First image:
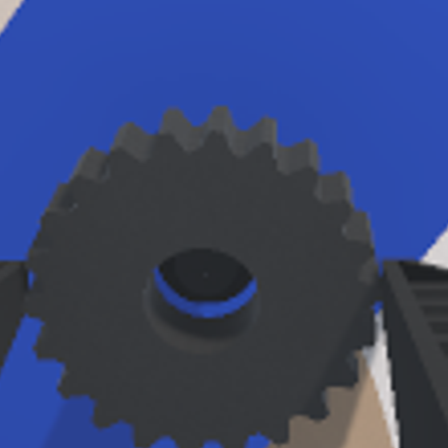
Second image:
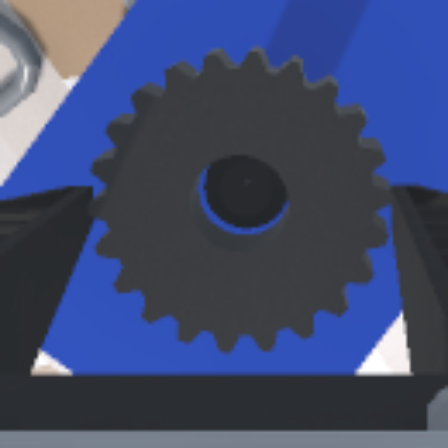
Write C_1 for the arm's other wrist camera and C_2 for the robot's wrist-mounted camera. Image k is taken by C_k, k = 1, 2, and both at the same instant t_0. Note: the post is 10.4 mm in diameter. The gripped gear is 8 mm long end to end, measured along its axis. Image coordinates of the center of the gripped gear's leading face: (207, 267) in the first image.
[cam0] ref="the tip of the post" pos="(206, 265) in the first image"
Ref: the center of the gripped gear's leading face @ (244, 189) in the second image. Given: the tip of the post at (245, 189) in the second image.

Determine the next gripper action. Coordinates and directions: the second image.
It's lined up and straight, so guide it straight on.
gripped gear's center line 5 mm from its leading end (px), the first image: (203, 288)
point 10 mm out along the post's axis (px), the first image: (198, 309)
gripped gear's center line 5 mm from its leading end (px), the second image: (241, 198)
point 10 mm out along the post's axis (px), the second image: (239, 208)
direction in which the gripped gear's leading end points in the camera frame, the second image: [0.02, -0.06, 1.00]
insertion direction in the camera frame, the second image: [0.01, -0.06, 1.00]
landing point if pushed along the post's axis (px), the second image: (244, 189)
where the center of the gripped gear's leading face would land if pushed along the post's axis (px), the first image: (207, 266)
